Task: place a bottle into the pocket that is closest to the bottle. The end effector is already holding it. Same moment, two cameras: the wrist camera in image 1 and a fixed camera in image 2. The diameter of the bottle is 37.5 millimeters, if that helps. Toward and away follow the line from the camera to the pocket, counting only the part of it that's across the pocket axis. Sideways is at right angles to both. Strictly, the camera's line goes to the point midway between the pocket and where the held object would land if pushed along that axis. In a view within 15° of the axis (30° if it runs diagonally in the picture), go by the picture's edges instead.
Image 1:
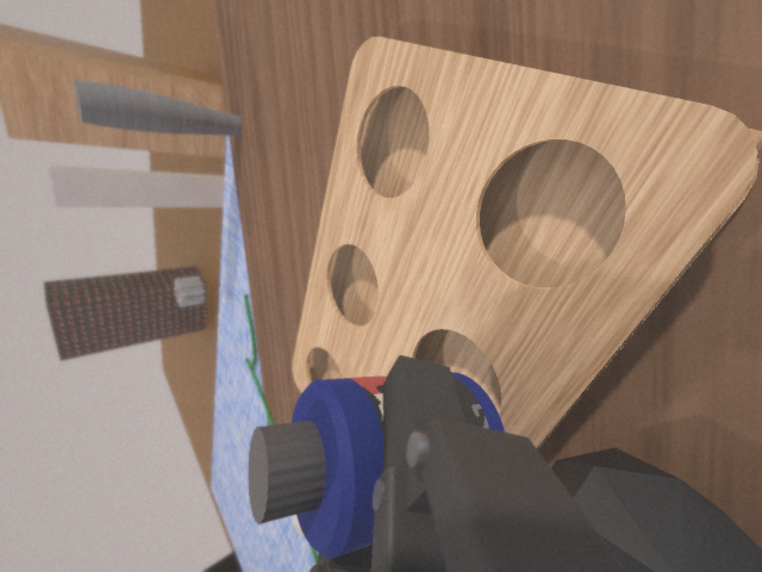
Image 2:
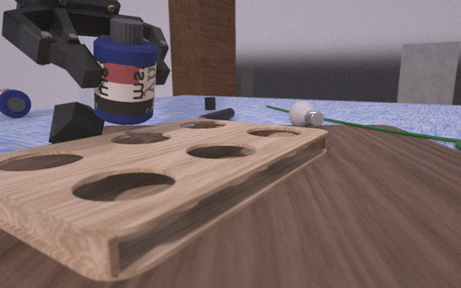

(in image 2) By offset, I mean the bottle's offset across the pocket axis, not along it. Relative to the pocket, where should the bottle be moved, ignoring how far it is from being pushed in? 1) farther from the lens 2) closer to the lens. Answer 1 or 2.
2
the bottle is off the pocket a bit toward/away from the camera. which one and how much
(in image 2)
away, 13 mm
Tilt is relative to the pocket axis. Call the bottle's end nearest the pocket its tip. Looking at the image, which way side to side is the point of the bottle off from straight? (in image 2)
Left
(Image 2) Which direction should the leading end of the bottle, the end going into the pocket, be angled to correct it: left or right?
right
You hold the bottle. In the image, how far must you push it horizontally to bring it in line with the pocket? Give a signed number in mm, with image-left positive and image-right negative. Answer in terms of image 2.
-10 mm
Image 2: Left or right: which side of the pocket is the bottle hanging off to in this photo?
left
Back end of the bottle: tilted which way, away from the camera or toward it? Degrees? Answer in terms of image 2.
Toward the camera, 16°
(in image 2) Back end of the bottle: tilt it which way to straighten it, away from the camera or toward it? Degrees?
Away from the camera, 16°
